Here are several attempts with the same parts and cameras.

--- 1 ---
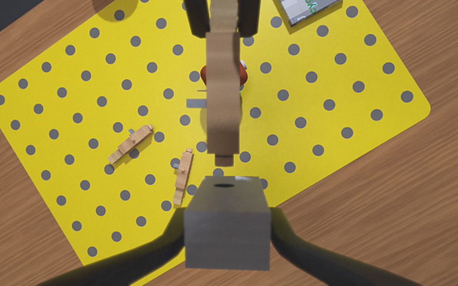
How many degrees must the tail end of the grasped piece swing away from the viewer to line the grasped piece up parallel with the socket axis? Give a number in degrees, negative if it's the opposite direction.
0

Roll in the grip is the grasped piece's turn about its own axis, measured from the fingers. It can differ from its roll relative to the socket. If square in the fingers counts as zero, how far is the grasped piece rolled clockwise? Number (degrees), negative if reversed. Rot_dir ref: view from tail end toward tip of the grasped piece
0

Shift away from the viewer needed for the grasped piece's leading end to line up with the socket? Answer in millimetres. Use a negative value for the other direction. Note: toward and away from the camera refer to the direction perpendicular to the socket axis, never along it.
0.0

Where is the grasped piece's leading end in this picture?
(224, 165)

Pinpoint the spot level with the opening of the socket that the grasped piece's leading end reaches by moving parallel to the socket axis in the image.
(224, 185)

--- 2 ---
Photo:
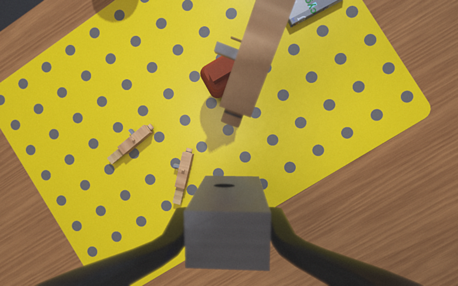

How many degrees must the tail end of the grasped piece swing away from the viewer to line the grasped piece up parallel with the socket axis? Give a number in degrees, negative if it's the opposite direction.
8

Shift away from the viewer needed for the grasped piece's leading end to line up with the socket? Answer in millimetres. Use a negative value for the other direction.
0.1

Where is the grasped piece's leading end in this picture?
(229, 124)

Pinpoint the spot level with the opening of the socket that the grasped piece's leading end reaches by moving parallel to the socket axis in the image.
(229, 185)

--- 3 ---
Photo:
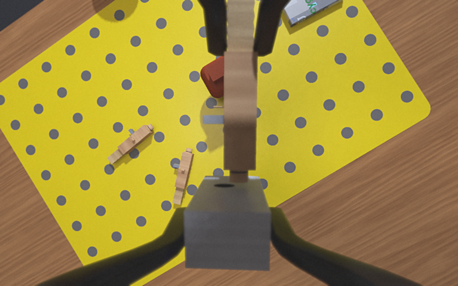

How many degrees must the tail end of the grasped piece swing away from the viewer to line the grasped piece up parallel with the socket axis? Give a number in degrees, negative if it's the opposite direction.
-2

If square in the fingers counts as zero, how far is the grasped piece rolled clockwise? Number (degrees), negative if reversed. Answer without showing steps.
0

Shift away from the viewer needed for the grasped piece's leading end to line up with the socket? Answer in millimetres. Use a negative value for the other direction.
0.4

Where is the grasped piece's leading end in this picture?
(238, 181)

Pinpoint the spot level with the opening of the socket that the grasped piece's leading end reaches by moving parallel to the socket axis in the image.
(238, 186)
